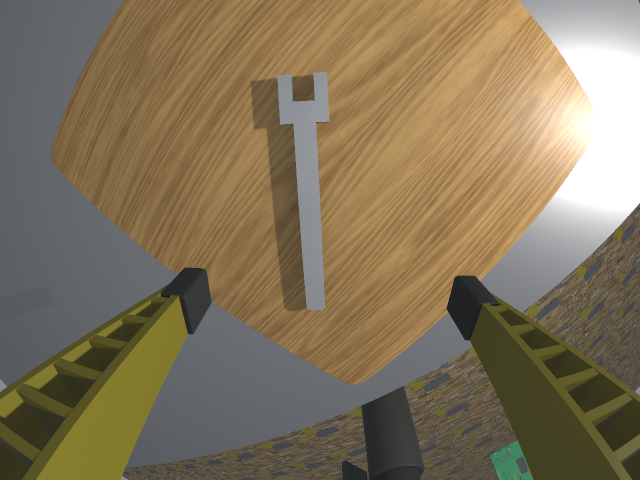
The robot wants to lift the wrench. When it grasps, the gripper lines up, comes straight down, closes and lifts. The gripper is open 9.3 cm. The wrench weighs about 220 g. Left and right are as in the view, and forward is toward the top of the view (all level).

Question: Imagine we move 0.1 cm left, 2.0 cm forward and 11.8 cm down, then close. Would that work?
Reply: Yes

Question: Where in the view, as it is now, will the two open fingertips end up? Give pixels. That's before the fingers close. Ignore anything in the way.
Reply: (263, 181) and (390, 185)

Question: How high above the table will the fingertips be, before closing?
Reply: 0.3 cm
